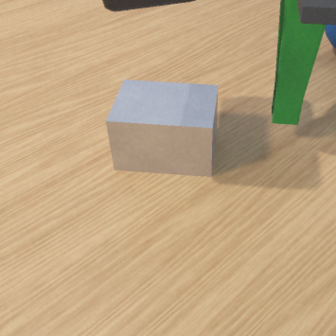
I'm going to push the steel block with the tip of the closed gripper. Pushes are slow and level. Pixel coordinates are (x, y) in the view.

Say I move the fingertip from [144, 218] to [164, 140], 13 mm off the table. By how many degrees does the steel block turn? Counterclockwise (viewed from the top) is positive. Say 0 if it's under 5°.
0
